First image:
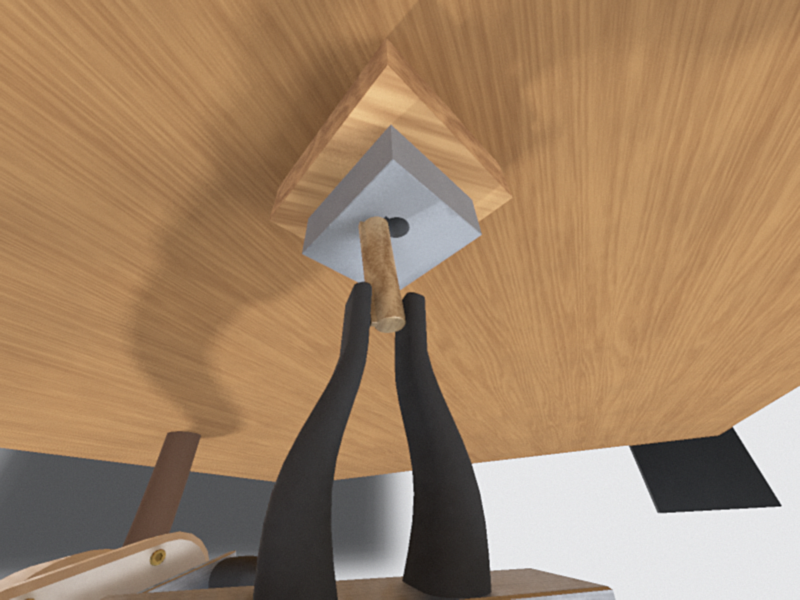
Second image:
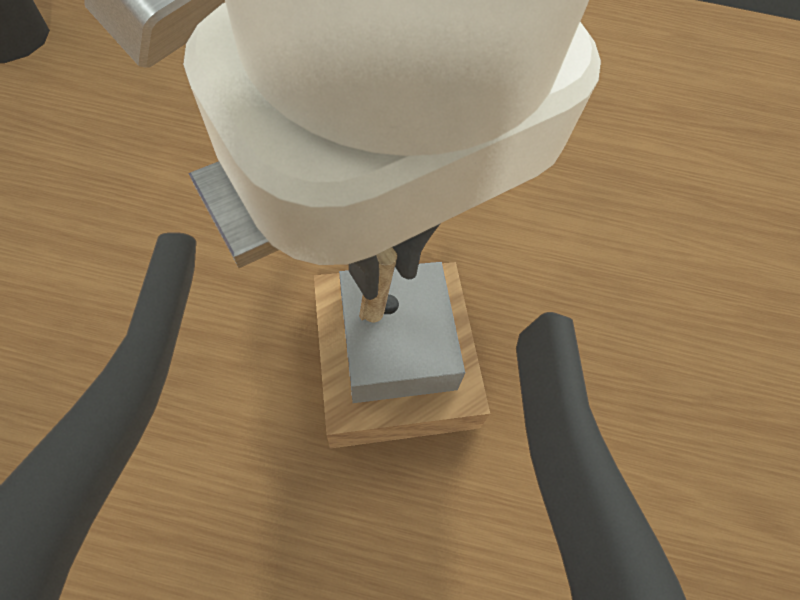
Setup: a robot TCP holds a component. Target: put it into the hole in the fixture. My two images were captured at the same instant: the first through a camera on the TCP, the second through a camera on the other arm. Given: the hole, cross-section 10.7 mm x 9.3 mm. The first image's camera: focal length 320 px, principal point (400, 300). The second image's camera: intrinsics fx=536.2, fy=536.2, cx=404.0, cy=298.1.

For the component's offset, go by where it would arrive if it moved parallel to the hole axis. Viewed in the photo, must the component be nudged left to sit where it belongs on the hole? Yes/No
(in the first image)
No
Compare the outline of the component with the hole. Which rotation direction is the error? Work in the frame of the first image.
Counterclockwise
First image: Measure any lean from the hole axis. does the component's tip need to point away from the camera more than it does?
yes
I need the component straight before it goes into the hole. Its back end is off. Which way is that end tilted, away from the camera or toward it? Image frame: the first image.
Away from the camera.
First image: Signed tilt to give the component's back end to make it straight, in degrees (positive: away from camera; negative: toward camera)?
-2°
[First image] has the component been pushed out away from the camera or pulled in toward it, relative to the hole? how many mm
pulled in toward the camera, 1.5 mm
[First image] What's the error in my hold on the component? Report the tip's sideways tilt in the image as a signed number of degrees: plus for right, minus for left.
-6°
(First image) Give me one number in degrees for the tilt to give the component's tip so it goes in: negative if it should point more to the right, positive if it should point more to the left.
-6°
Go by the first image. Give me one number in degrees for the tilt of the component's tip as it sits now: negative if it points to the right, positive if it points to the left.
+6°
